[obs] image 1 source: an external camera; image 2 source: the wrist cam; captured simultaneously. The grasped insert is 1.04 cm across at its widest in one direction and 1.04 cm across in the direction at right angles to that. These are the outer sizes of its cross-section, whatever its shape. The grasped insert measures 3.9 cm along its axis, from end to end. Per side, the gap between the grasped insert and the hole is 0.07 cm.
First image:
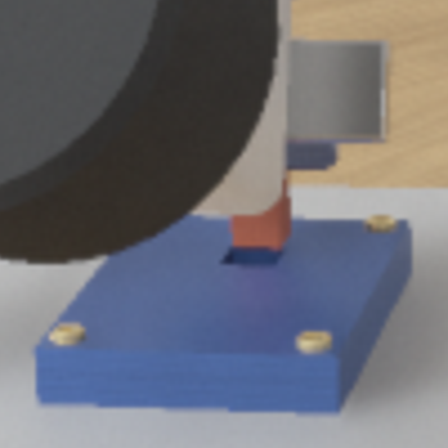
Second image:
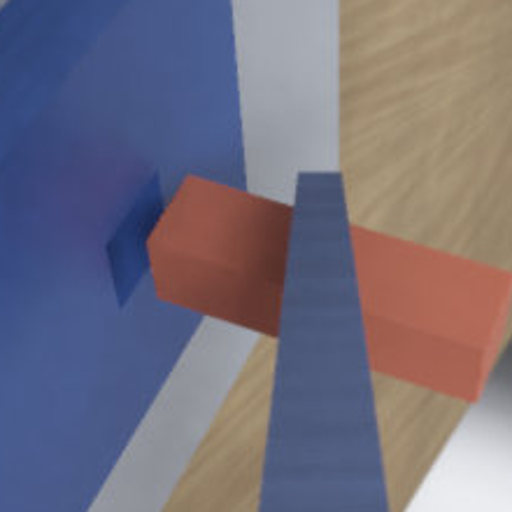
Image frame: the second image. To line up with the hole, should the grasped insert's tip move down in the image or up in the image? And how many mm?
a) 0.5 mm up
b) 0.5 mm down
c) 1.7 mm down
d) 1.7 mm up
c
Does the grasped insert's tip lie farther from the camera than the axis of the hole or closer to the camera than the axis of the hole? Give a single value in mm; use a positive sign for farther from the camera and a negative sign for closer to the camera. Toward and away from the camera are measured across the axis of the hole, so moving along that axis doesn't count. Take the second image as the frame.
2.9
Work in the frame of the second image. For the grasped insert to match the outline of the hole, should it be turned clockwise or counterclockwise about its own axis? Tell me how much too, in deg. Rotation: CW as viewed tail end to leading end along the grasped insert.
0 degrees
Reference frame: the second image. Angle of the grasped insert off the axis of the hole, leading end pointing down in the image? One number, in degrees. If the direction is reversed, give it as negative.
1
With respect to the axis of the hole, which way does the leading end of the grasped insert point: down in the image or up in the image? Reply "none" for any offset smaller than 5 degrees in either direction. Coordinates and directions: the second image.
none
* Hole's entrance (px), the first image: (252, 256)
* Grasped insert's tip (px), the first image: (262, 240)
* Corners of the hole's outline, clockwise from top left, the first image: (231, 246), (286, 247), (274, 266), (218, 264)
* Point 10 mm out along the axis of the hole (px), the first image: (250, 210)
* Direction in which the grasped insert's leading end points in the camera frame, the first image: [0.04, 0.99, 0.13]
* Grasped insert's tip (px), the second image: (171, 236)
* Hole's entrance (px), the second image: (138, 241)
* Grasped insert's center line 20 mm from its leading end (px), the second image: (334, 288)
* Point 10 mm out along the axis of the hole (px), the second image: (217, 269)
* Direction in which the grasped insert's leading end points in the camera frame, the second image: [-0.92, -0.27, 0.30]
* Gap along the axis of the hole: 2.4 mm
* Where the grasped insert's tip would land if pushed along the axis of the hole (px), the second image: (152, 229)
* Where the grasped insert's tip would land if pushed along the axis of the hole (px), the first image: (262, 251)
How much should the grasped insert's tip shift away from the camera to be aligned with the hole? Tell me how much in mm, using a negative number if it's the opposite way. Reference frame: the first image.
-2.6
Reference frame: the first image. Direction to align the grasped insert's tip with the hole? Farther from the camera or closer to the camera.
Closer
